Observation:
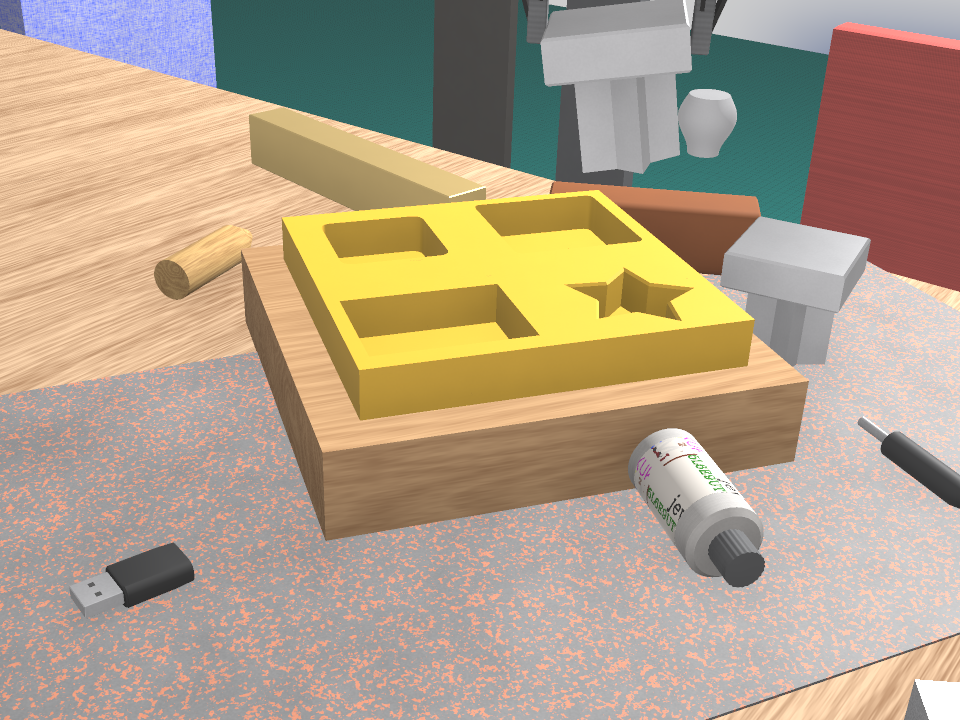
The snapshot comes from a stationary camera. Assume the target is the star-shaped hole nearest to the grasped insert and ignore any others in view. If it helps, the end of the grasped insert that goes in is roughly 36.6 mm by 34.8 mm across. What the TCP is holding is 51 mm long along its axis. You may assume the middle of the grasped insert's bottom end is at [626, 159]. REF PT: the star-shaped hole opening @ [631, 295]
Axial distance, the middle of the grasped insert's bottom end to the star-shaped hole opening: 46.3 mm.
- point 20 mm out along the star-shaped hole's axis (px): [636, 245]

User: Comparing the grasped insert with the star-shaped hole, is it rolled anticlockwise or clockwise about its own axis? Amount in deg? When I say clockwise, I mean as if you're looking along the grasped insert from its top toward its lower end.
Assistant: clockwise, 25.7°
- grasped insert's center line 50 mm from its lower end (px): [616, 21]
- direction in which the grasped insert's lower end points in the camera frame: [0.13, 0.89, 0.44]

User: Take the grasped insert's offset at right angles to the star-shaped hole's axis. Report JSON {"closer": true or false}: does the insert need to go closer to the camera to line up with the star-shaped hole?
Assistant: {"closer": true}
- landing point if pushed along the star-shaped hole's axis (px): [615, 275]

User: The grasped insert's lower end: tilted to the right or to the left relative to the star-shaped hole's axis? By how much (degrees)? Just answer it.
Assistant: right, 9.4°

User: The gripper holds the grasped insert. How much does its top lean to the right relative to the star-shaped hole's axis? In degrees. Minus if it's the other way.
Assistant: -9.4
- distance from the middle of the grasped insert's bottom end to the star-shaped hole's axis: 18.2 mm
